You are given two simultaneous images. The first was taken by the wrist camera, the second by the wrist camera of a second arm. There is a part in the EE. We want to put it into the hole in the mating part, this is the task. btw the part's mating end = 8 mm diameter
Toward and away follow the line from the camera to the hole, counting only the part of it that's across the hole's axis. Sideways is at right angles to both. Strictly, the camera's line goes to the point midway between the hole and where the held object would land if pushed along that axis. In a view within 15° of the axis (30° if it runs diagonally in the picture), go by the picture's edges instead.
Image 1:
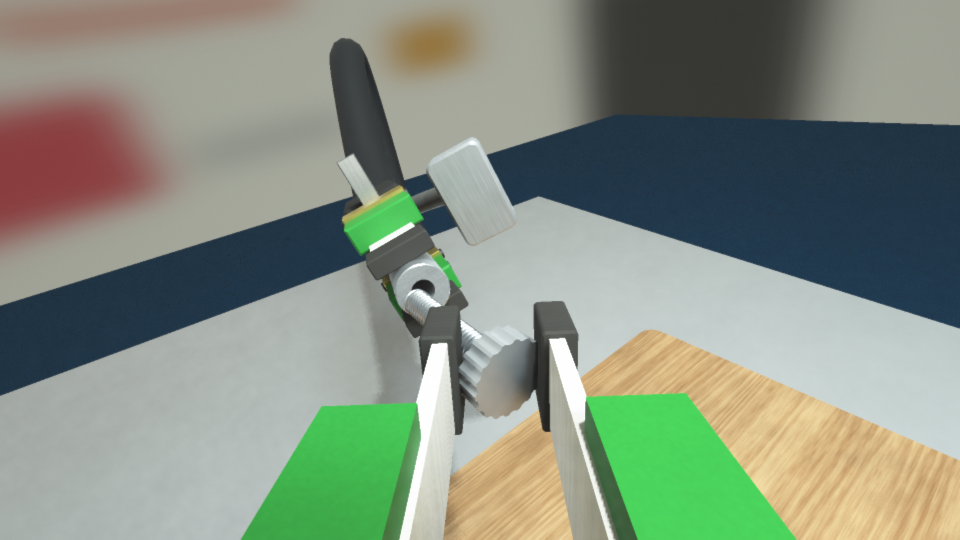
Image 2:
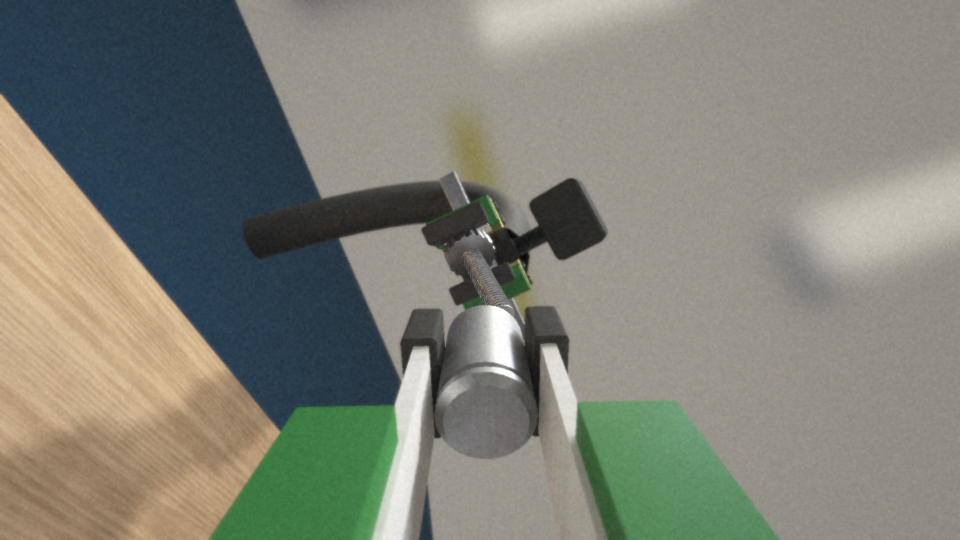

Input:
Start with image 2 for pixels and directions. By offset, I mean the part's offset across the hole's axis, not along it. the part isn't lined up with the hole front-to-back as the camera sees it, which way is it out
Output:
back, away from the camera

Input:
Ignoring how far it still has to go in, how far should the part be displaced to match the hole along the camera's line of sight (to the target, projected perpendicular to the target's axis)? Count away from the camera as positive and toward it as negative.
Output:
-3 mm

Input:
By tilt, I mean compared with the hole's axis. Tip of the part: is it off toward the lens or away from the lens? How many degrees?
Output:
Away from the lens, 14.9°

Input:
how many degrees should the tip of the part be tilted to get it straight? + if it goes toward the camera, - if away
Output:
+14.9°

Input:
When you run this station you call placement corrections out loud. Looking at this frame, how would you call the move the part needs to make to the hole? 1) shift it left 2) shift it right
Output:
1

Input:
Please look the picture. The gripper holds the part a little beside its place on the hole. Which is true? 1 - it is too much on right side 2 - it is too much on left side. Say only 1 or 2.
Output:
1

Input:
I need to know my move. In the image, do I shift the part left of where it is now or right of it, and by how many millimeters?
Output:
Left of it, 6 mm

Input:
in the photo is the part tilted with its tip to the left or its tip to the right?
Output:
right

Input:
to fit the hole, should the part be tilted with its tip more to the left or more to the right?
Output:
left

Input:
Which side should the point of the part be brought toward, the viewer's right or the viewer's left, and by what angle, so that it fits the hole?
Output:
The viewer's left, 14.3°
